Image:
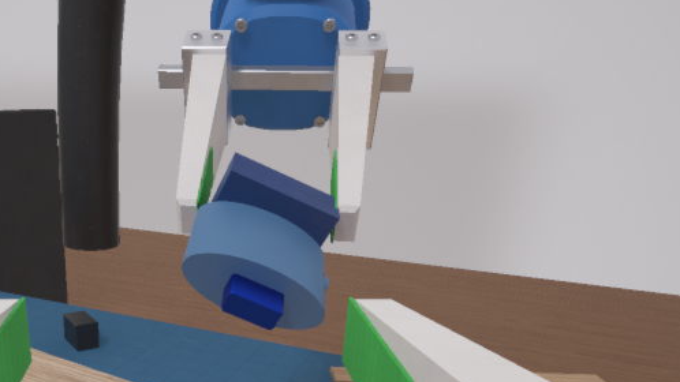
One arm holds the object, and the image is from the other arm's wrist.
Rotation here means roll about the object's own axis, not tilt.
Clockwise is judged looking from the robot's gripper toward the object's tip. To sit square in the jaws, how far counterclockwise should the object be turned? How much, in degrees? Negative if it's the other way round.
-24
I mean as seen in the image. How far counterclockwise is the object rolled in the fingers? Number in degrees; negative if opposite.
-24
